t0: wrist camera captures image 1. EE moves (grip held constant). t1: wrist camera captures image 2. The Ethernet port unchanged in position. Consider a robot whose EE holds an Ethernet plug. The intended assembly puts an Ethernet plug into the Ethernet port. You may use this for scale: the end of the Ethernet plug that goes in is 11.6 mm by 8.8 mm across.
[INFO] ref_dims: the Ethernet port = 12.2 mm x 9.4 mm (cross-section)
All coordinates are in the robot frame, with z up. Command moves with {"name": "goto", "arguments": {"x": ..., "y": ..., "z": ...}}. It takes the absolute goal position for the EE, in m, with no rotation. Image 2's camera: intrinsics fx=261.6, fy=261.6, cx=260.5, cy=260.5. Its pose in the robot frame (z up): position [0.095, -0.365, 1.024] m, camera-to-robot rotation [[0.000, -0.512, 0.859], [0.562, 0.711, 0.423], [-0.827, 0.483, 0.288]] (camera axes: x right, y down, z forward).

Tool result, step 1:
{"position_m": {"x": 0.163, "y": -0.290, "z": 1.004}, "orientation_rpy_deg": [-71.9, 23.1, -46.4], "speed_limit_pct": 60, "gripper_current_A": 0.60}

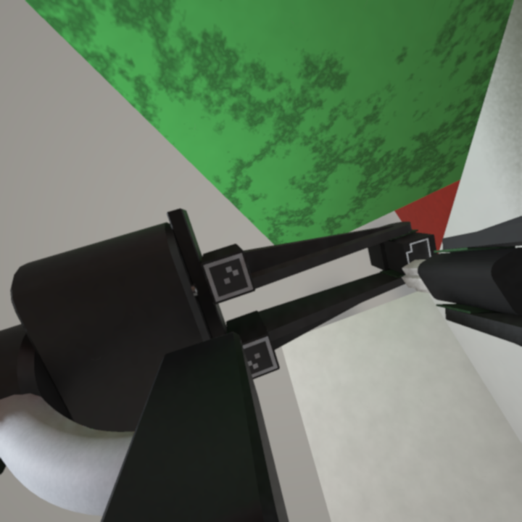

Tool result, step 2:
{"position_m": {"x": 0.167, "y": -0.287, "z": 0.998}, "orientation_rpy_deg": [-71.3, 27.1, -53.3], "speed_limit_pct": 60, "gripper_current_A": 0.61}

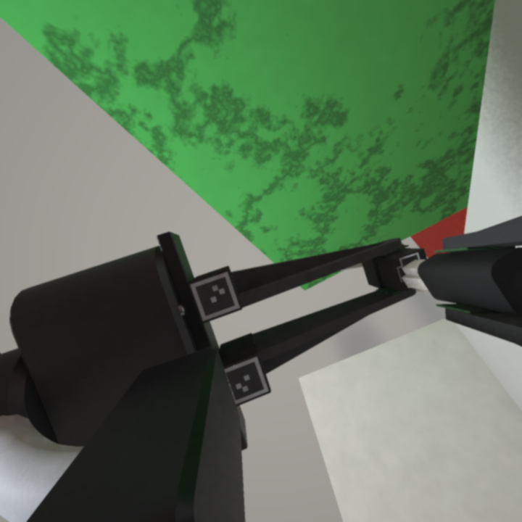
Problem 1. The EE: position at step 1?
{"x": 0.163, "y": -0.290, "z": 1.004}
